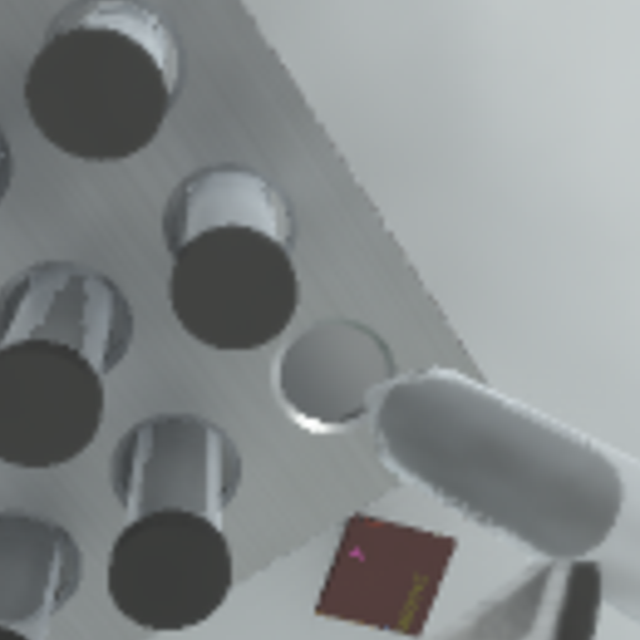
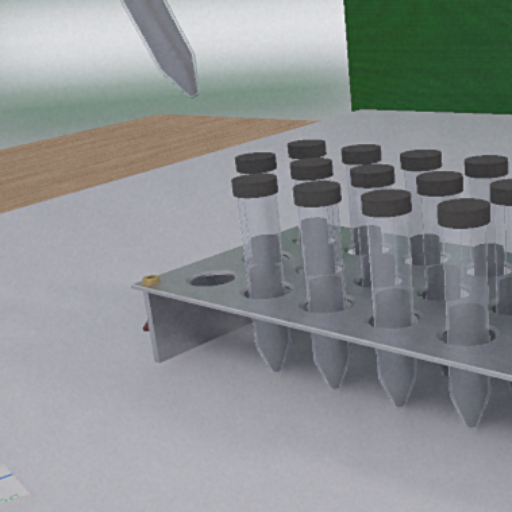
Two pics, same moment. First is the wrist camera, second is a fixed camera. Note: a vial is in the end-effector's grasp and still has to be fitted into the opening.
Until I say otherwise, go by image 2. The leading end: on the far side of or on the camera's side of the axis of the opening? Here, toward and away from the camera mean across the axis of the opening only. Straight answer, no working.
camera's side

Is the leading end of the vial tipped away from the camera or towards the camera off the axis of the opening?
away

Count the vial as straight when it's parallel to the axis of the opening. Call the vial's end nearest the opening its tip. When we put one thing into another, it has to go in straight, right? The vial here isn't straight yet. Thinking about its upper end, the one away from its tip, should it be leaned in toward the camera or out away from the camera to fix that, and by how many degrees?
Out away from the camera, 5 degrees.

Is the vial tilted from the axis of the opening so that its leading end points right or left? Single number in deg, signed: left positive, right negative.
-21
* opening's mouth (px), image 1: (334, 376)
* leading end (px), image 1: (379, 397)
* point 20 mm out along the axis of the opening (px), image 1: (343, 414)
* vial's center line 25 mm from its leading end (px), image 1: (488, 457)
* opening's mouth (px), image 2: (212, 278)
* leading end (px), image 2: (195, 96)
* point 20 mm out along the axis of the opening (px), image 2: (205, 228)
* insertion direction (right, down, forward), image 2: [0.05, 0.93, 0.36]
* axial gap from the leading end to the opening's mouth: 71 mm
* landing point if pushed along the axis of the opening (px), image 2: (221, 292)
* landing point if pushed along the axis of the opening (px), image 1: (334, 260)
